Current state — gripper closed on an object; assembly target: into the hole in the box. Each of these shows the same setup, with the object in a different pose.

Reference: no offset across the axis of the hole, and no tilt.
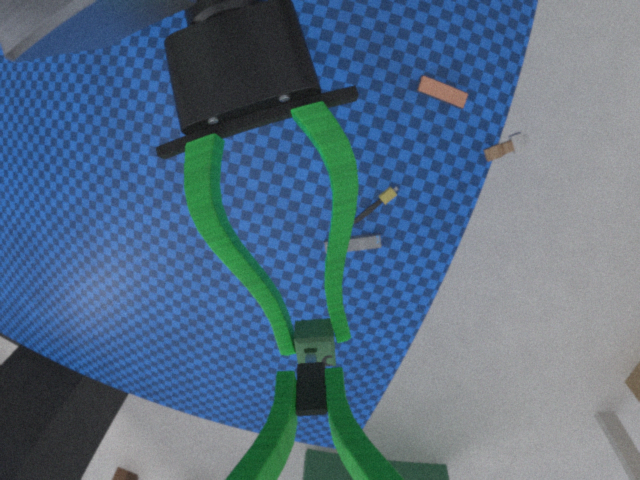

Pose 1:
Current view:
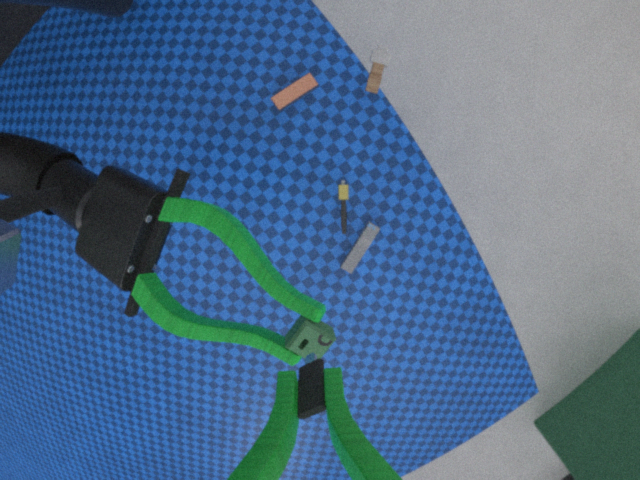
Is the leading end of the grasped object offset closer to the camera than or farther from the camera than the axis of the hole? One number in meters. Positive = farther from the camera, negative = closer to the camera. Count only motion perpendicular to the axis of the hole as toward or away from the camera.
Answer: -0.0034
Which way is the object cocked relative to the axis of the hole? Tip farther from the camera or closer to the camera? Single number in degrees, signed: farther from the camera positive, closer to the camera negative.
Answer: -14
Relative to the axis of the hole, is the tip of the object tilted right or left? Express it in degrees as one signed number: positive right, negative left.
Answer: 5
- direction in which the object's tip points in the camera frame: [-0.01, -0.43, 0.90]

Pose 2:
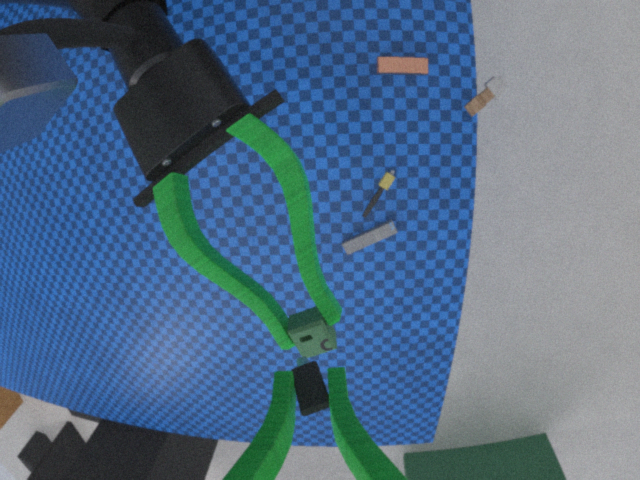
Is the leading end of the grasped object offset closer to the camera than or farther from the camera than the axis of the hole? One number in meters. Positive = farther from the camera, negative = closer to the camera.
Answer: 0.0029
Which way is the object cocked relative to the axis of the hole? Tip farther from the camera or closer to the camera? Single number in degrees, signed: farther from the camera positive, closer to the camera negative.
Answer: 4
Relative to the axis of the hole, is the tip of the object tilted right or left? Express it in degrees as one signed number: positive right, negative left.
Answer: -12
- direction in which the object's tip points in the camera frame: [-0.19, -0.32, 0.93]

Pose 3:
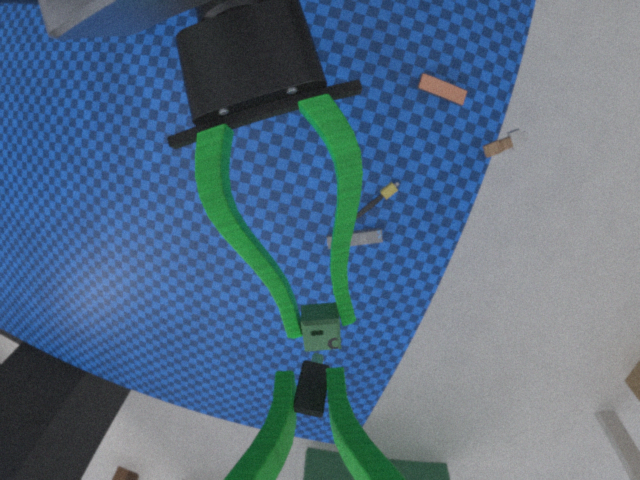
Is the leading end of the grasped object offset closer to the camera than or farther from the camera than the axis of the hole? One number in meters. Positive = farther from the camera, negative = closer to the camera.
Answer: 0.0035
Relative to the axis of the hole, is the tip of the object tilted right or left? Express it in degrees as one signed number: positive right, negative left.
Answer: 8
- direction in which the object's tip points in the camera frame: [0.14, -0.43, 0.89]

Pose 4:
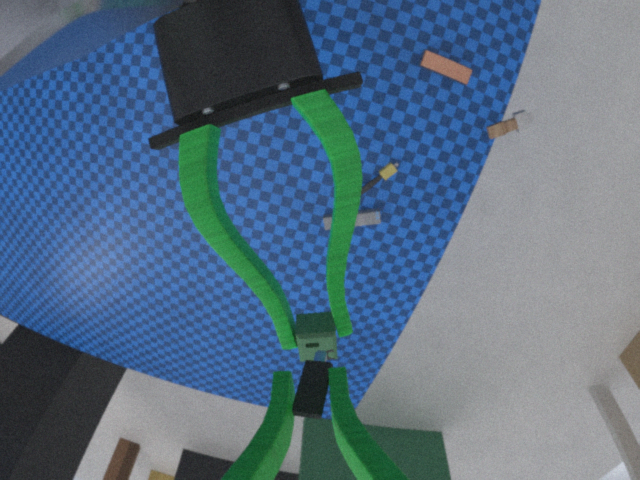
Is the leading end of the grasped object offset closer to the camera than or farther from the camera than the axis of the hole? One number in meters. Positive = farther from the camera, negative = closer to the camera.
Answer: -0.0006
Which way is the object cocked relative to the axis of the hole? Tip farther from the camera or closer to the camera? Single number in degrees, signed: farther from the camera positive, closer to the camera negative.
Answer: -2
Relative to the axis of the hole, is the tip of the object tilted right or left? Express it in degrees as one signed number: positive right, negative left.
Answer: 13
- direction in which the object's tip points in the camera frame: [0.20, -0.55, 0.81]

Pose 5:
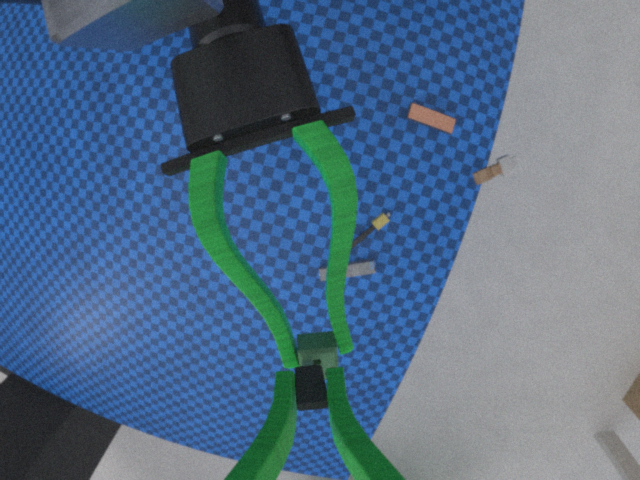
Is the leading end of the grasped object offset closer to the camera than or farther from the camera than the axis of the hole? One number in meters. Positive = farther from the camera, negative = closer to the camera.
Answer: -0.0015
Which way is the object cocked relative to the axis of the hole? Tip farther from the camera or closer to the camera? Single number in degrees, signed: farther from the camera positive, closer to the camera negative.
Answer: 6
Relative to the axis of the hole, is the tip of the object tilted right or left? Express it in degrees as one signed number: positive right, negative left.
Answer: -2
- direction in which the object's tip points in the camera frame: [-0.07, -0.23, 0.97]

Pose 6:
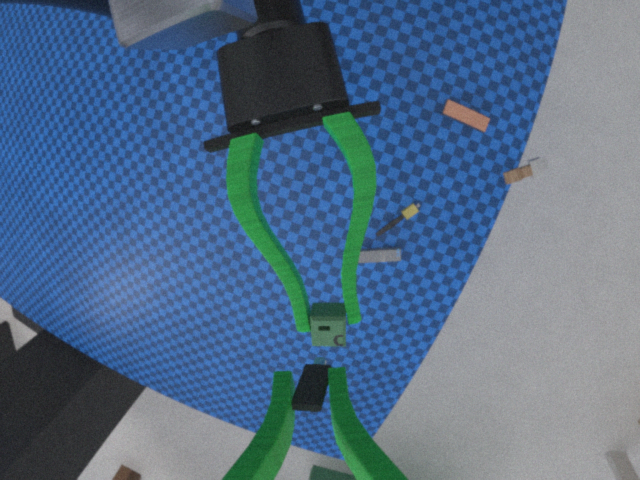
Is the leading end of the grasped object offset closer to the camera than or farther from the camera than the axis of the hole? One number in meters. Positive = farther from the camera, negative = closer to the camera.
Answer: 0.0003
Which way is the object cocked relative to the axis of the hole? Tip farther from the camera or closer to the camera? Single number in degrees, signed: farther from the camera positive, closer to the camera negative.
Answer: 4
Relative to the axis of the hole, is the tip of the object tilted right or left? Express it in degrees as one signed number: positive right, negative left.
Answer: 7
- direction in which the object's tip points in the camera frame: [0.20, -0.30, 0.93]

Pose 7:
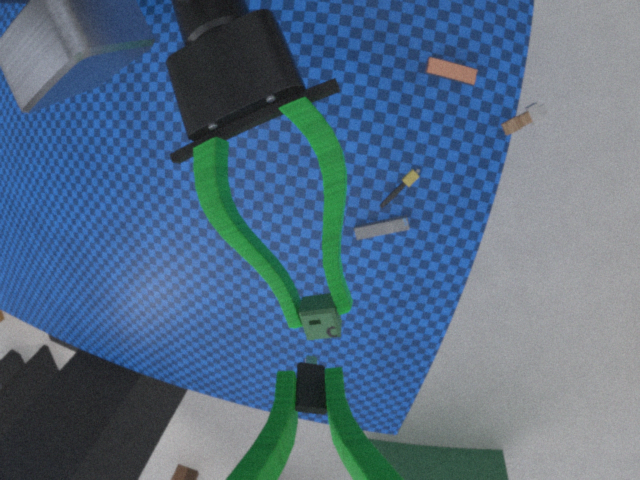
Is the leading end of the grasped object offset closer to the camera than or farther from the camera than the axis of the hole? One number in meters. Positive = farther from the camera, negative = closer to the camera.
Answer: 0.0019
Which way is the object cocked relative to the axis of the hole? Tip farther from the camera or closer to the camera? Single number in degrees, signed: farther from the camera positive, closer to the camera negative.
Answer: 7
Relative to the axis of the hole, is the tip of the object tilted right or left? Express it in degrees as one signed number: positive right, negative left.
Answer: -5
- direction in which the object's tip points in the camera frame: [0.00, -0.36, 0.93]
